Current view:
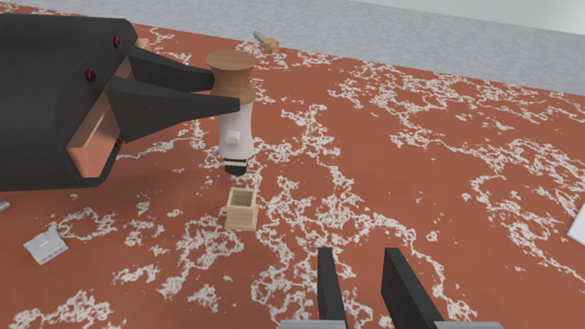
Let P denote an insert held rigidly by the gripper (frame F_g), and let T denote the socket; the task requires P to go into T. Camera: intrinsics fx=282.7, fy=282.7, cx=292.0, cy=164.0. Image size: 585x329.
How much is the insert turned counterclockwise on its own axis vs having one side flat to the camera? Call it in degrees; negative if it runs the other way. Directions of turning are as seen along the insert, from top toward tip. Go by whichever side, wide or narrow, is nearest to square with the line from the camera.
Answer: -10
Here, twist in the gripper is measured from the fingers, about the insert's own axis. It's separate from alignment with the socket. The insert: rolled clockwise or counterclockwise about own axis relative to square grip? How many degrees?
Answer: Clockwise, 9 deg
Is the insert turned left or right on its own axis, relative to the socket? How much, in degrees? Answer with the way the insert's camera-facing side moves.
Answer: Right, 1 deg
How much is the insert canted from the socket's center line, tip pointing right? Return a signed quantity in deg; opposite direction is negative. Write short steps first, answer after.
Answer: Tip at [237, 172]
50 mm back along its center line: [233, 101]
If it were straight, that would be at [233, 101]
The difference has a component of 0.0 px left
At about 2.02 px/mm, that's 0.0 / 2.02 = 0.0 mm
Its top leans asin(0.0 / 50) = 0° that way
Answer: 0
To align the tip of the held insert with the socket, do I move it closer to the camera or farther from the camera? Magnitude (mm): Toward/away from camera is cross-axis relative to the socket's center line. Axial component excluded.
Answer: Closer, 0.8 mm
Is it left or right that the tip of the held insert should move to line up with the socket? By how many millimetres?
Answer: Right, 1.6 mm
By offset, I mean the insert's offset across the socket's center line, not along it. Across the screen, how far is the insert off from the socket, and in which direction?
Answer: 1.6 mm to the left
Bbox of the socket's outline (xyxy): [229, 189, 252, 206]
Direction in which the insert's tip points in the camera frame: [-0.09, 0.73, 0.68]
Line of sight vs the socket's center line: 40 deg
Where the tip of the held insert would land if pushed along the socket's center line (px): [239, 196]
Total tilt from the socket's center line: 0 deg
